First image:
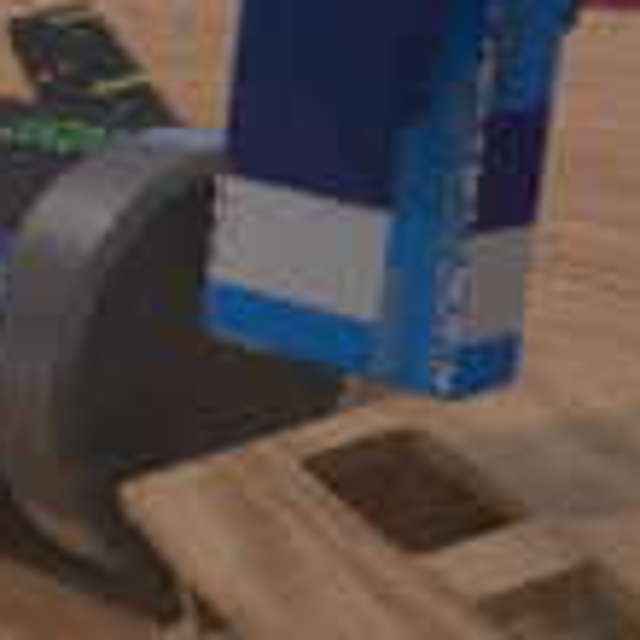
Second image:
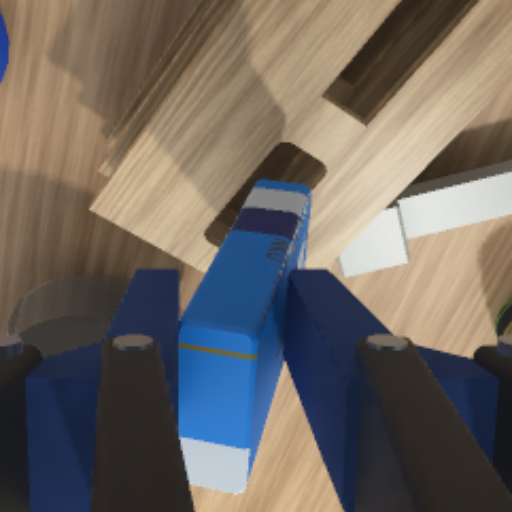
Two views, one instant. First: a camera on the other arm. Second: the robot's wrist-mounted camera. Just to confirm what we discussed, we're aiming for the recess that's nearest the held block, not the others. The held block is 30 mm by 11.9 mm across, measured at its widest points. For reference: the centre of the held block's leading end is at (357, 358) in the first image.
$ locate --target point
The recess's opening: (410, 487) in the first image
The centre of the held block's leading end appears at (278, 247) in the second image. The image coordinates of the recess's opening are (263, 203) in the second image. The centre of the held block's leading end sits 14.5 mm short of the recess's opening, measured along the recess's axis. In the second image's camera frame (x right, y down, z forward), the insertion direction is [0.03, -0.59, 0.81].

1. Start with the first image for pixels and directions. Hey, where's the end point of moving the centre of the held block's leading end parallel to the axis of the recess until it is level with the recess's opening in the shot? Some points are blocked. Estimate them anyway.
(383, 496)
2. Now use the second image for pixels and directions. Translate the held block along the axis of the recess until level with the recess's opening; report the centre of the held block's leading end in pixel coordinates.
(274, 209)
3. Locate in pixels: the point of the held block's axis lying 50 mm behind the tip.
(226, 376)
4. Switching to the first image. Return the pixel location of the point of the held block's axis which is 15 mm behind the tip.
(375, 204)
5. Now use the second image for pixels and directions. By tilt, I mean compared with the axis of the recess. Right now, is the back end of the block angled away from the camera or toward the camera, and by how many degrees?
Toward the camera, 12.4 degrees
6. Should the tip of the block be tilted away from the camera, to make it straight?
No
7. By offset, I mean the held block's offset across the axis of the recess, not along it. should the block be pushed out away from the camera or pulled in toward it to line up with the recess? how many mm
pulled in toward the camera, 1.9 mm
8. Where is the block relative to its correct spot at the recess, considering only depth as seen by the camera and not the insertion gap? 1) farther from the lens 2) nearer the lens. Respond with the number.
1
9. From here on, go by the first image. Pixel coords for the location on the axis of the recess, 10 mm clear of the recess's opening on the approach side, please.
(392, 392)
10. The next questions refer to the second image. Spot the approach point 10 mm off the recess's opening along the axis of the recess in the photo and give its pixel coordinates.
(265, 228)
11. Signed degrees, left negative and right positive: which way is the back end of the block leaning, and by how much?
-12.1°
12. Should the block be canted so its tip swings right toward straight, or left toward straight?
Left
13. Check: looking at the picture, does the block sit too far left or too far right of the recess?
Too far right
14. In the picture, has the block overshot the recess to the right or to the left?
It has overshot to the right.
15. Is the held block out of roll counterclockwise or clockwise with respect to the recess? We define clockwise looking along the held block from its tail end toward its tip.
Counterclockwise
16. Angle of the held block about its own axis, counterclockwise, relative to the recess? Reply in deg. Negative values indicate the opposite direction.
33.6
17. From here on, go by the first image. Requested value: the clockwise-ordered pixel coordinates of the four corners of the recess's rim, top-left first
(290, 460), (411, 422), (541, 516), (409, 560)
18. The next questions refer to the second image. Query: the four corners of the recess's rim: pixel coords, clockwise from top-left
(282, 137), (332, 168), (246, 263), (199, 236)
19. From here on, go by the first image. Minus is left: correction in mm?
2.8 mm
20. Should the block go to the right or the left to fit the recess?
It should go to the right.
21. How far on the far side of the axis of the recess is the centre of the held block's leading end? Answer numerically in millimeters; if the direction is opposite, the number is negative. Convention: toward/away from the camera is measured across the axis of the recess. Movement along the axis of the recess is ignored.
-1.0
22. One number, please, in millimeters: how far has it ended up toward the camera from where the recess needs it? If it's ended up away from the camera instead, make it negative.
+1.0 mm
